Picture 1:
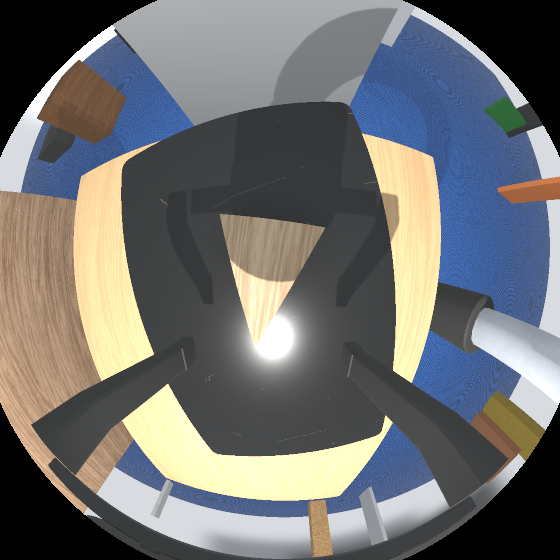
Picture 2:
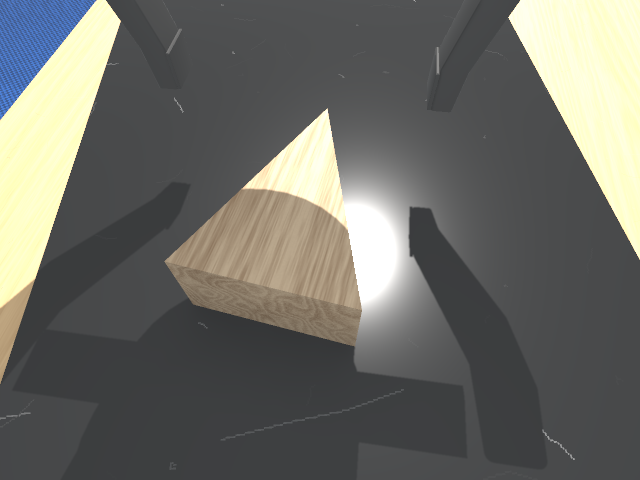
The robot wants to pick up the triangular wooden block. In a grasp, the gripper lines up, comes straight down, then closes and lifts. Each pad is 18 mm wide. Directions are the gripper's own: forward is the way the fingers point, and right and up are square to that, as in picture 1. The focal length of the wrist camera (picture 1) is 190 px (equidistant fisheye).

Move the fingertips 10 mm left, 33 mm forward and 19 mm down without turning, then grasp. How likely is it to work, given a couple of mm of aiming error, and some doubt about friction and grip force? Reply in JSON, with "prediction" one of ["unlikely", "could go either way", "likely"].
{"prediction": "unlikely"}
